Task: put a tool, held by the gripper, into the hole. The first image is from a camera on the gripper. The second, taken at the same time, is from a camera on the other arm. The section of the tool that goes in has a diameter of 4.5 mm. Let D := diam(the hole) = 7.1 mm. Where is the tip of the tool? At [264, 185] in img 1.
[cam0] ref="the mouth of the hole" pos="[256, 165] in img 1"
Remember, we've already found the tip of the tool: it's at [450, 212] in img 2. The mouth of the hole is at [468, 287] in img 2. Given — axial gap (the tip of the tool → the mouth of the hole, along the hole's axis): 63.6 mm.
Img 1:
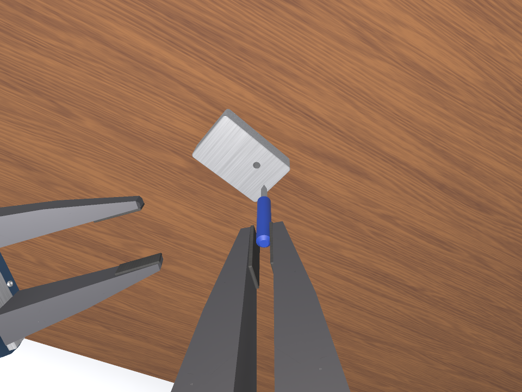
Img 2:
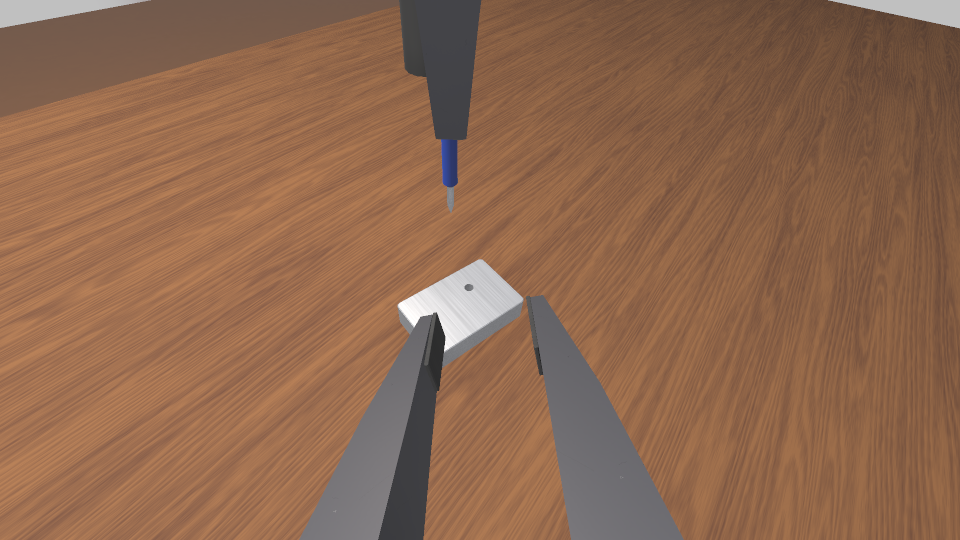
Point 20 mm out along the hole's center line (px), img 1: [255, 175]
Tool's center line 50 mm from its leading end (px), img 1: [264, 224]
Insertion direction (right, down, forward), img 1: [0.05, -0.55, 0.84]
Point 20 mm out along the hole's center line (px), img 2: [469, 270]
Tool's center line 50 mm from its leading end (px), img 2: [449, 143]
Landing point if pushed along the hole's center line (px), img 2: [450, 274]
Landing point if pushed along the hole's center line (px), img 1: [266, 149]
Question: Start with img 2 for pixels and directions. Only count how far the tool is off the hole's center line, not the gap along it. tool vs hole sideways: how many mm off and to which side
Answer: 14.5 mm, left
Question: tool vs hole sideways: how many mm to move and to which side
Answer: 14.5 mm, right
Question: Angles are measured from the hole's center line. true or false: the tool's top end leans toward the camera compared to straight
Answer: false
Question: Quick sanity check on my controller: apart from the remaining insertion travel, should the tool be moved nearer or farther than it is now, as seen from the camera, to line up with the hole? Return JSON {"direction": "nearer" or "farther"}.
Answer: {"direction": "nearer"}
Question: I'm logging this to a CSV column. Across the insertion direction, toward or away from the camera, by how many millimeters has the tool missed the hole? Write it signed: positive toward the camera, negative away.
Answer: -12.7
